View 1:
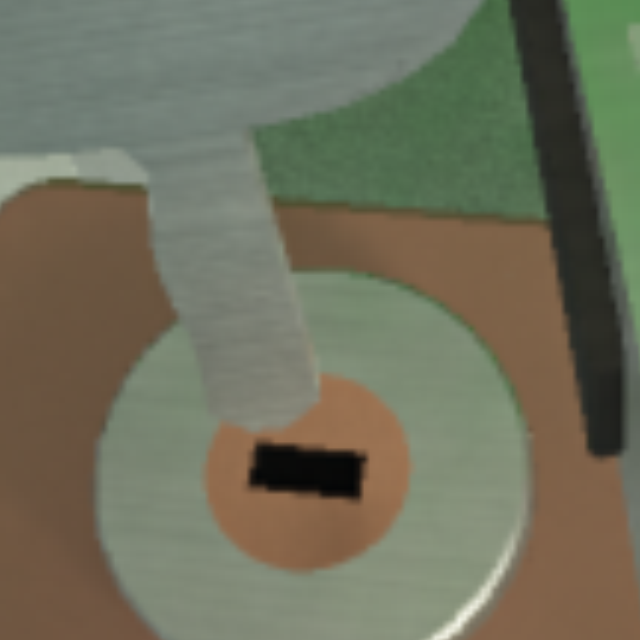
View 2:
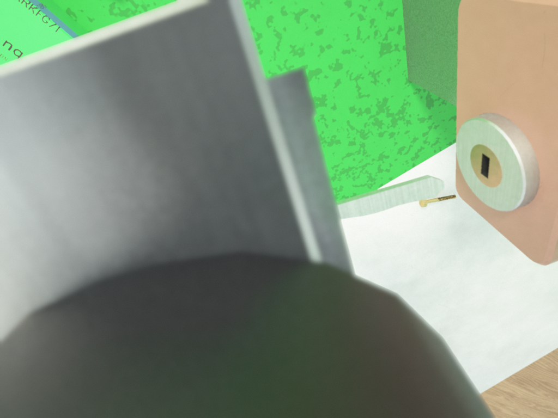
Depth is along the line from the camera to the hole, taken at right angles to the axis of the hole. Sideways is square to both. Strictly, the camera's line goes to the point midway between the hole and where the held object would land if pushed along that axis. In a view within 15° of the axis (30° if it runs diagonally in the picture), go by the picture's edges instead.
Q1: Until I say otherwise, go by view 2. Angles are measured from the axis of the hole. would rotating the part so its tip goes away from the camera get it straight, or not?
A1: yes
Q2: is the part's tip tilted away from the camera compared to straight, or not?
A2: no
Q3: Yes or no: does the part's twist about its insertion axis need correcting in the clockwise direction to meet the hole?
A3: Yes
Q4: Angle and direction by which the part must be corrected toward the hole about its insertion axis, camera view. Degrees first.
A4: 15.7° clockwise
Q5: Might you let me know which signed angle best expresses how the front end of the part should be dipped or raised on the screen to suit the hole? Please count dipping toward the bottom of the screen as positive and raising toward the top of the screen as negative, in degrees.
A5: -4.8°
